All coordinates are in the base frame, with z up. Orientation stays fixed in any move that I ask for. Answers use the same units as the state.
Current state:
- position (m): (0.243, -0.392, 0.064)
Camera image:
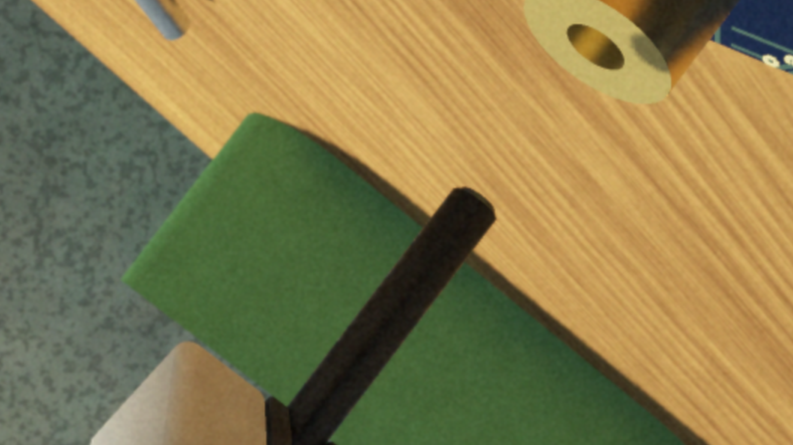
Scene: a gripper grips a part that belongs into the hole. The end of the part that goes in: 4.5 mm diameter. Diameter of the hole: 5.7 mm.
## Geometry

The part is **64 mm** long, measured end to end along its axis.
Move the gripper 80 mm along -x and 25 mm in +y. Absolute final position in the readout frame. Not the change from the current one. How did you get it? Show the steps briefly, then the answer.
Now at (0.243, -0.392, 0.064)
Move by (-0.080, 0.025, 0.000)
x: 0.243 - 0.080 = 0.163
y: -0.392 + 0.025 = -0.367
z: 0.064 + 0.000 = 0.064
Answer: (0.163, -0.367, 0.064)
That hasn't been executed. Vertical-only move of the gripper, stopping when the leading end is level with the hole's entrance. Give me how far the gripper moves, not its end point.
(0.000, 0.000, -0.016)
